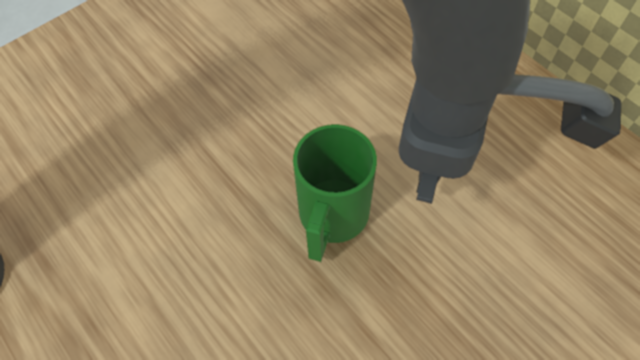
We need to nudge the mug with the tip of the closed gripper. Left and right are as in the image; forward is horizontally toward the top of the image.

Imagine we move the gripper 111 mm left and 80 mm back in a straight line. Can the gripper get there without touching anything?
No.
